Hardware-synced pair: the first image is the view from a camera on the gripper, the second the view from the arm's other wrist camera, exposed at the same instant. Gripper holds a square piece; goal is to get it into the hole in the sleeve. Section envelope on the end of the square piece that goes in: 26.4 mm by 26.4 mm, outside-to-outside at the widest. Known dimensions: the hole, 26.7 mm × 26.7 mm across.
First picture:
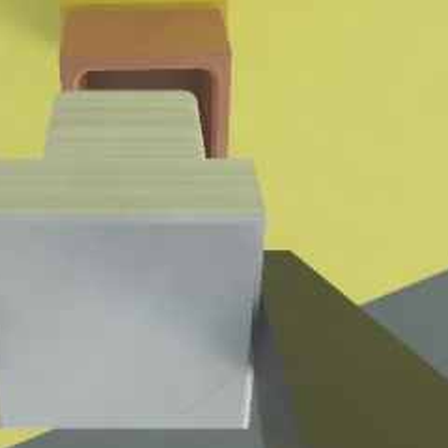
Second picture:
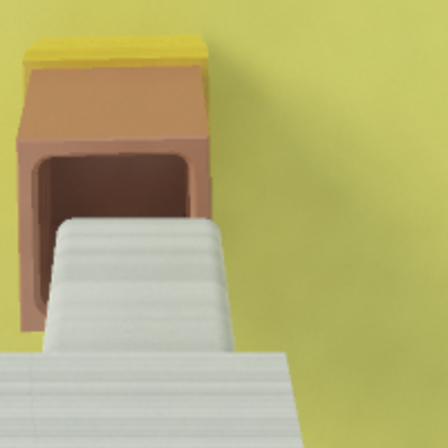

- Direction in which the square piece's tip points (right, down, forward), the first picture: [0.00, -0.48, 0.88]
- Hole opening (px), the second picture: (114, 235)
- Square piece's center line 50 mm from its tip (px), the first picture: (121, 317)
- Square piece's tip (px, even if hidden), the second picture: (138, 296)
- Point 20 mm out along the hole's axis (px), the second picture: (111, 314)
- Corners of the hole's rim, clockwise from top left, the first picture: (77, 72), (213, 70), (210, 188), (84, 190)
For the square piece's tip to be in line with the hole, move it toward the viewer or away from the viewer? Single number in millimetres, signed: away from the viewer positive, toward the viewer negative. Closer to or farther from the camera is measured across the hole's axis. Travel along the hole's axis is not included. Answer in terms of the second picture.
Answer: -2
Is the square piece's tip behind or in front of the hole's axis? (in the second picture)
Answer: Behind
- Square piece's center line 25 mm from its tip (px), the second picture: (138, 418)
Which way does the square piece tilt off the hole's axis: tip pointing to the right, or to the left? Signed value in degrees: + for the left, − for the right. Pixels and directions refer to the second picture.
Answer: 0.0
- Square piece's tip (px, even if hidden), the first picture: (125, 152)
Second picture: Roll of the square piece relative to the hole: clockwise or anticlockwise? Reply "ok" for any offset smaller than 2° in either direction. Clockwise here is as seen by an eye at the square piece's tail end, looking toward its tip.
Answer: ok
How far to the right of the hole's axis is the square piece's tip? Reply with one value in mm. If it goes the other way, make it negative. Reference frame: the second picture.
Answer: 4
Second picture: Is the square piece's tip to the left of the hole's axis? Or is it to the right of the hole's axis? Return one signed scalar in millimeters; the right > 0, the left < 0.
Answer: 4
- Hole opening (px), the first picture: (146, 132)
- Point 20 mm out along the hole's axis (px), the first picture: (147, 180)
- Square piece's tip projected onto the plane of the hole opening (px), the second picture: (138, 246)
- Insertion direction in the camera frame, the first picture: [0.00, -0.48, 0.88]
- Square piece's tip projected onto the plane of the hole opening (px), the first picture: (125, 123)
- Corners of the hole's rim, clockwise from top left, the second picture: (36, 160), (189, 157), (192, 309), (39, 313)
